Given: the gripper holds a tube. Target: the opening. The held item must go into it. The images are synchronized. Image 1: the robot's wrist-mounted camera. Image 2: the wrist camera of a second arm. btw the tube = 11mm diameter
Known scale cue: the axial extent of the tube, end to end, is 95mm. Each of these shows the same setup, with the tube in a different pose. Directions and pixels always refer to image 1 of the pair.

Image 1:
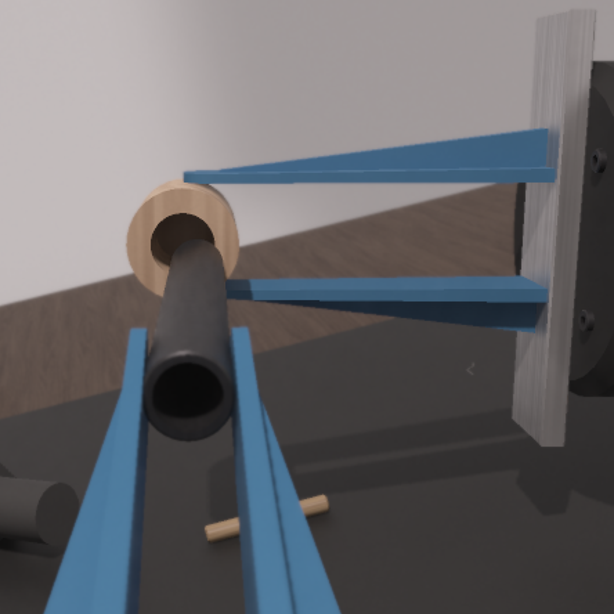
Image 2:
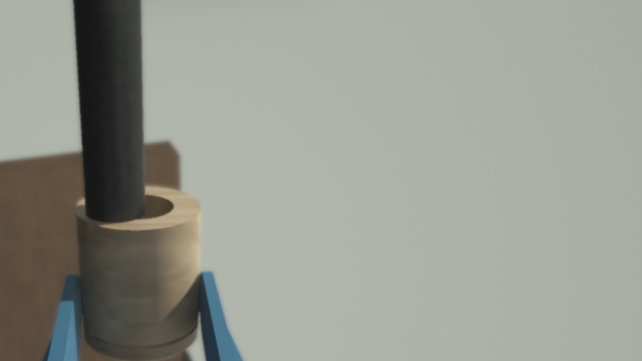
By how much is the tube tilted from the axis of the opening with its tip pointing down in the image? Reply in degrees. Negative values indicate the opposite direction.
0.0
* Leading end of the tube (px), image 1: x=197, y=265
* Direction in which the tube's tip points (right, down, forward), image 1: [0.00, -0.20, 0.98]

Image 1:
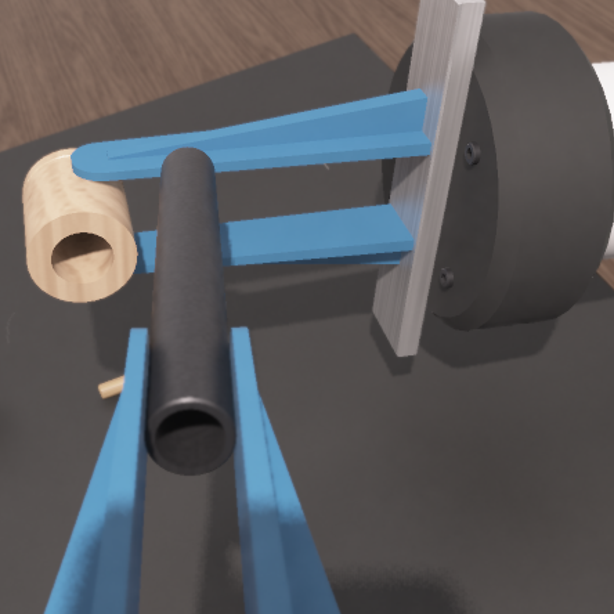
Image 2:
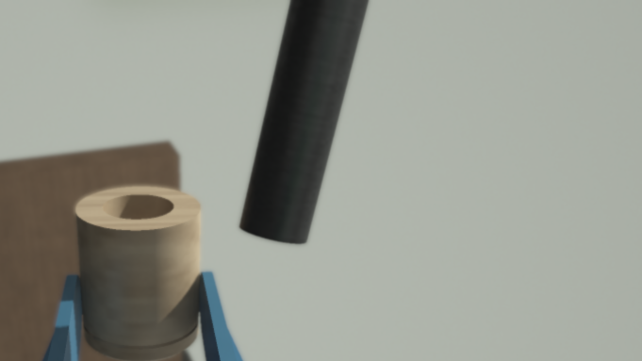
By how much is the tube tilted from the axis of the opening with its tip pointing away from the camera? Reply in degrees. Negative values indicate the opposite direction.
13.0
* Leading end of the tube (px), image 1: x=187, y=173
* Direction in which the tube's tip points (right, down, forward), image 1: [-0.02, -0.45, 0.89]

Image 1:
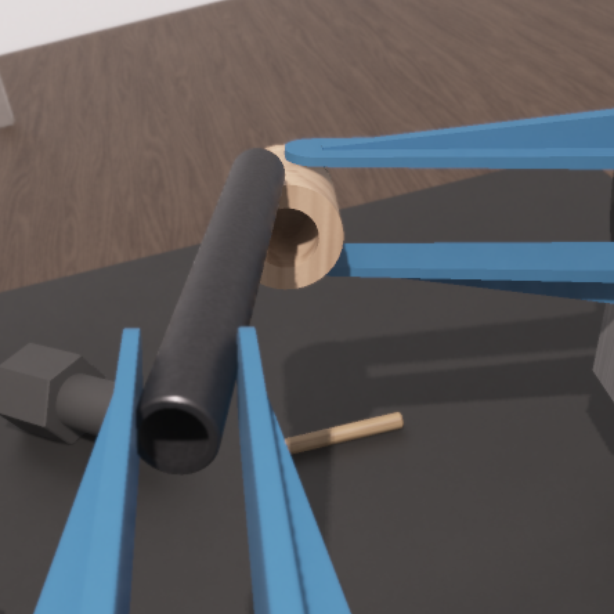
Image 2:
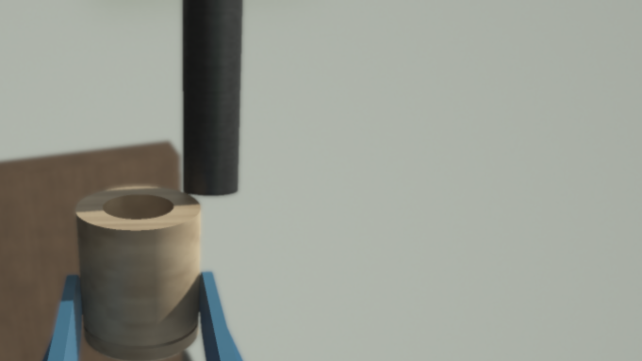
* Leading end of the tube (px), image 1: x=258, y=174
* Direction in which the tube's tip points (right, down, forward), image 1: [0.15, -0.44, 0.88]

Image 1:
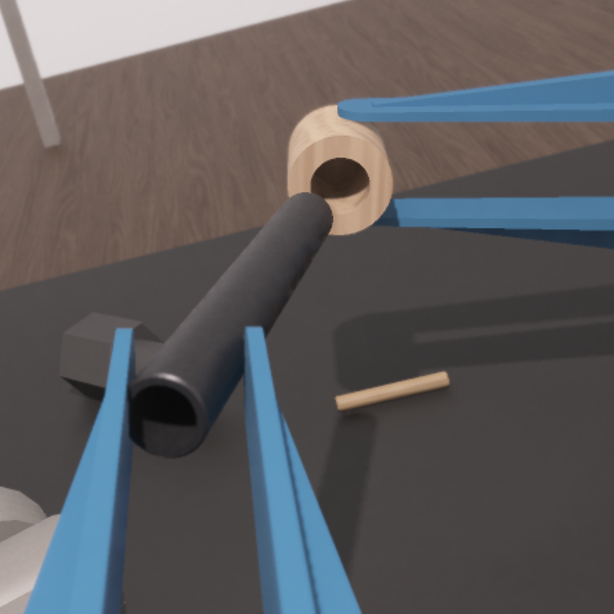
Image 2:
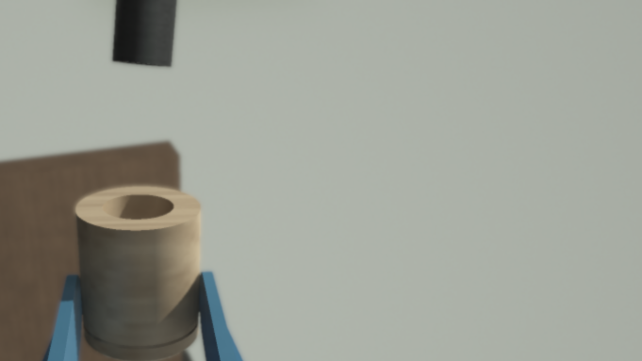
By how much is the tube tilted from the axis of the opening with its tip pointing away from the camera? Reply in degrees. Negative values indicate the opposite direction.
7.0
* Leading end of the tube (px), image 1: x=306, y=218
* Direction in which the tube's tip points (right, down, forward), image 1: [0.26, -0.33, 0.91]

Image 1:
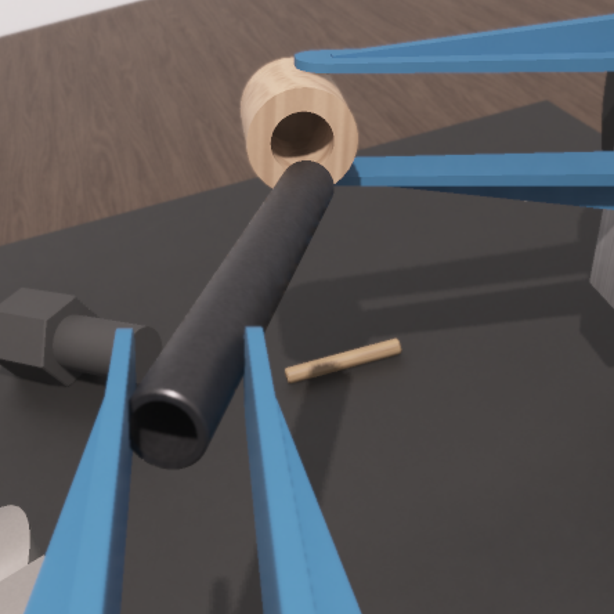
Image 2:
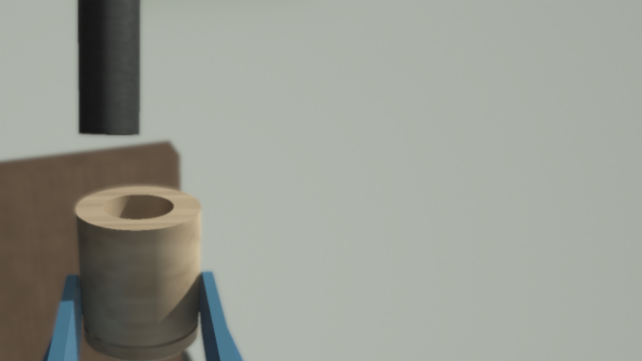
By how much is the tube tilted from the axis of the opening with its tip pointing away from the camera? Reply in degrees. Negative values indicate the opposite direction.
7.3
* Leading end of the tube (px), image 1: x=307, y=186
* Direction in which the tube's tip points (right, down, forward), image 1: [0.26, -0.41, 0.87]
